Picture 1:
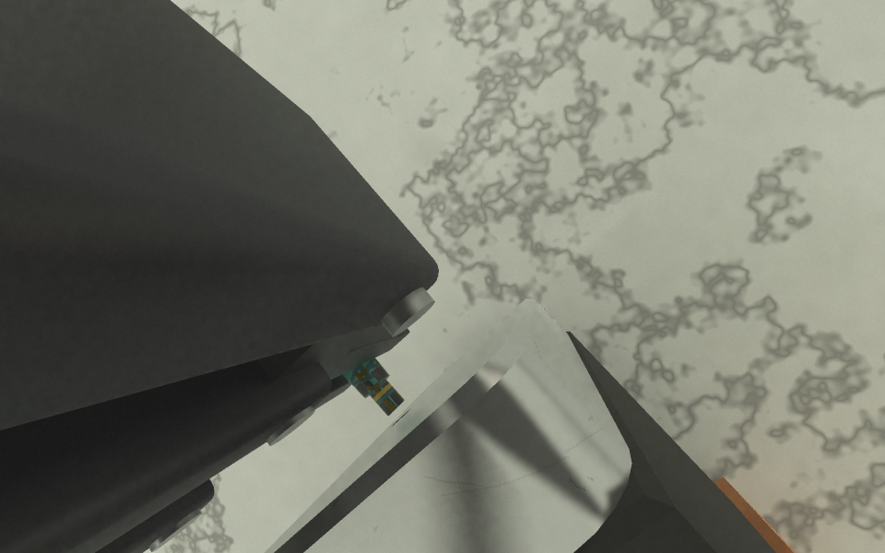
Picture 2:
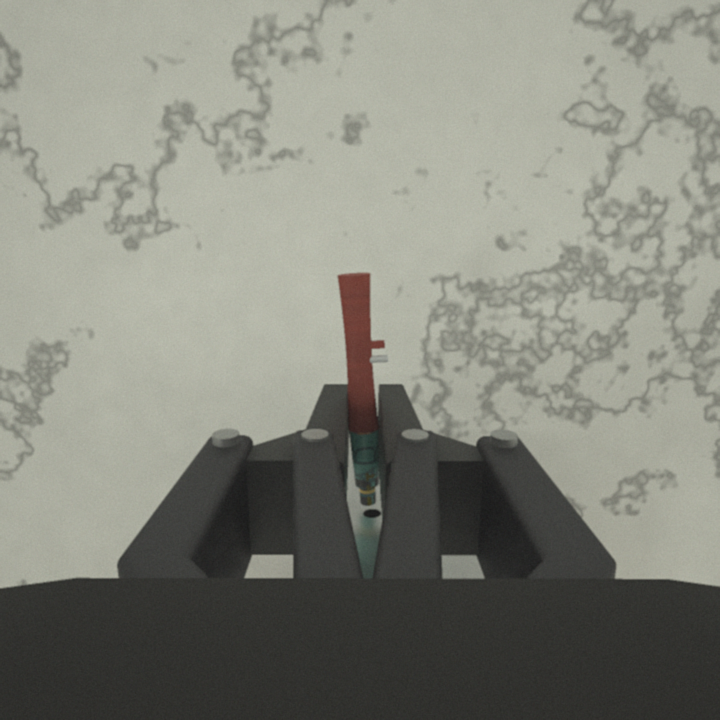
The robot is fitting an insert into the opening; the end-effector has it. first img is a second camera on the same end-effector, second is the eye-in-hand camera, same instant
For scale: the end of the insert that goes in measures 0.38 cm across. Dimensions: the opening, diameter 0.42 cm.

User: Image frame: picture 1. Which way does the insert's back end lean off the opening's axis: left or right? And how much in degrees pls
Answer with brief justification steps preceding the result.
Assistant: Tip at (396, 408)
10 mm back along its center line: (357, 364)
If it were straight, that would be at (359, 362)
The difference has a component of 2.1 px left
At about 6.07 px/mm, that's 2.1 / 6.07 = 0.3 mm
Its back end leans asin(0.3 / 10) = 2° that way, so its tip points right
So: 2° left
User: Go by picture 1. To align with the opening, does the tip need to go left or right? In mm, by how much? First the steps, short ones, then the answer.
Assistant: Tip at (396, 408), opening at (401, 417)
Gap along the axis ≈ 1.6 mm
Pushed straight in, it lands at (402, 415)
Its miss has a component of 2.2 px right
Scale that way ≈ 6.38 px/mm
Offset = 2.2 / 6.38 = 0.3 mm
So: 0.3 mm left
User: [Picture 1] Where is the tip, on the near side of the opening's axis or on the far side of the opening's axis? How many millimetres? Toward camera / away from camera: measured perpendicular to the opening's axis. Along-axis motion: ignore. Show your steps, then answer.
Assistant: Picture 1: tip at (396, 408), opening at (401, 417)
Picture 2: tip at (368, 502), opening at (372, 513)
Let g be the gap along the axis, d the offset away from picture 1's camera, and s the offset to the right in picture 1
s ≈ 0.4 mm
In picture 1 it looks 1.7 mm out along the axis: 1.0 g + 0.03 d = 1.7
In picture 2 it looks -0.9 mm across the axis (right is positive): -0.47 d + 0.88 s = -0.9
Solving: g = 1.6 mm, d = 2.7 mm
So: 2.7 mm to the far side
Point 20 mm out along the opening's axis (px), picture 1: (324, 324)
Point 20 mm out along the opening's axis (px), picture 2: (370, 432)
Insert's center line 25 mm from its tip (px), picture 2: (361, 400)
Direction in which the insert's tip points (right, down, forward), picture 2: [0.06, 0.96, 0.27]
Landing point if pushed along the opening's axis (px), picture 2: (368, 508)
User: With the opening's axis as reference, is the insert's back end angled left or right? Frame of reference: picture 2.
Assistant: Left
